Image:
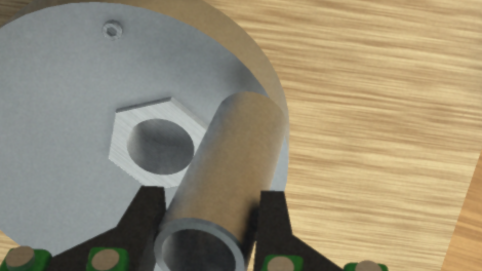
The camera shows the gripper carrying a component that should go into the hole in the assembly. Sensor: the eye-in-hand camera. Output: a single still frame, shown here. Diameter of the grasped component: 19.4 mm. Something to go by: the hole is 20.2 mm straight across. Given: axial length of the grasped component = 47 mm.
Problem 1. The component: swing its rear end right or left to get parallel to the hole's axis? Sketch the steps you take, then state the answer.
Tip at [250, 122]
30 mm back along its center line: [221, 200]
If it were straight, that would be at [239, 200]
The difference has a component of 17.4 px left
At about 4.54 px/mm, that's 17.4 / 4.54 = 3.8 mm
Its rear end leans asin(3.8 / 30) = 7° that way, so its tip points right
So: Right
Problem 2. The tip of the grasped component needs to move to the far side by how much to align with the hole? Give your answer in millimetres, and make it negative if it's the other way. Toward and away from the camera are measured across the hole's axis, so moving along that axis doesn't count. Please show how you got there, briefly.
Tip at [250, 122], hole at [160, 147]
Gap along the axis ≈ 10.0 mm
Pushed straight in, it lands at [253, 102]
Its miss has a component of 66.5 px to the near side
Scale that way ≈ 2.87 px/mm
Offset = 66.5 / 2.87 = 23.2 mm
So: 23.2
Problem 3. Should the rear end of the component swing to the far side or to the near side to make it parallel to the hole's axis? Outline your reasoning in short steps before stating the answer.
If it were straight, the component would be seen about 34° from end-on
It's seen about 37° from end-on
Its rear end leans 37 - 34 = 3° to the far side, so its tip points to the near side
So: Near side
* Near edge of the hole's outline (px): [167, 120]
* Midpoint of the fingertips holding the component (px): [213, 207]
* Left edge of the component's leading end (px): [216, 111]
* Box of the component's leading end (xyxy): [216, 91, 286, 152]
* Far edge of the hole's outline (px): [154, 173]
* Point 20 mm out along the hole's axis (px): [143, 193]
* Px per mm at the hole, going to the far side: 2.7
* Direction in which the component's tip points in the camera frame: [0.17, -0.40, 0.90]
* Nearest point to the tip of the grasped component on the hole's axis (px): [152, 169]
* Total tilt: 8°
